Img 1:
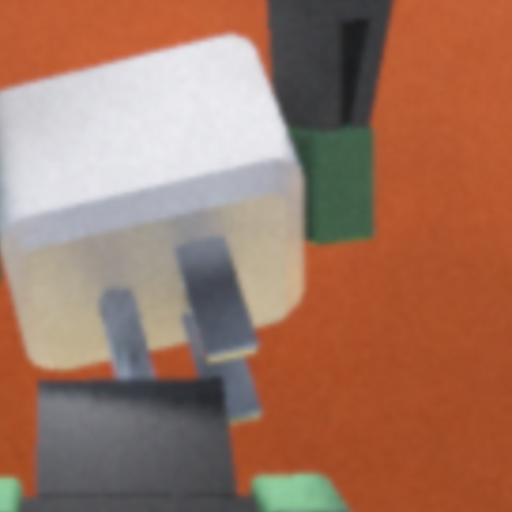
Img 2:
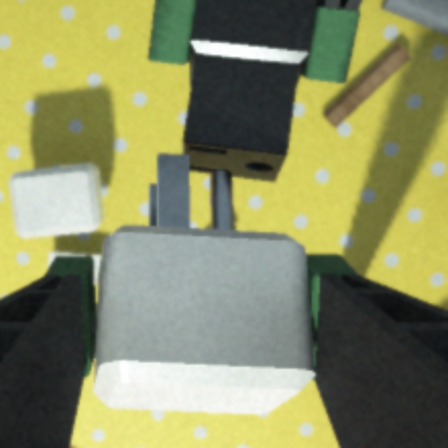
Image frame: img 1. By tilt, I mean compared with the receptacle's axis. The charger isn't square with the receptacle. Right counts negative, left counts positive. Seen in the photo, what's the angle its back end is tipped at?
8°
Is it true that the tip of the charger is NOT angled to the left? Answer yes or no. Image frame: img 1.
yes
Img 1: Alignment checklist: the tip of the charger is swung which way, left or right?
right
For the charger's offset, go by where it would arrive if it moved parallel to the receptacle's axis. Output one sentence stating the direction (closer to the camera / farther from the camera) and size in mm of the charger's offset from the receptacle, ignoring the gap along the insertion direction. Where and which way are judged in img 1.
The charger is 2.0 mm closer to the camera.
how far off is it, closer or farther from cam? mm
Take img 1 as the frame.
closer, 2.0 mm
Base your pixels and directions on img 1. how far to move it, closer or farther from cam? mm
farther, 2.0 mm
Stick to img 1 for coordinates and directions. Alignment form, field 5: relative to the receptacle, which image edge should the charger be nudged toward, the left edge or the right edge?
Left edge
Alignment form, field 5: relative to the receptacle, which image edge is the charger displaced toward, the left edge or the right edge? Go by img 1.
Right edge
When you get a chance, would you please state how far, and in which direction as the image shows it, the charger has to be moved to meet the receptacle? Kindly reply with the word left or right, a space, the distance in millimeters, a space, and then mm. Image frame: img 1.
left 7.9 mm
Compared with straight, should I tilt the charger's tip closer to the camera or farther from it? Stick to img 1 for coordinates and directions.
Closer to the camera.
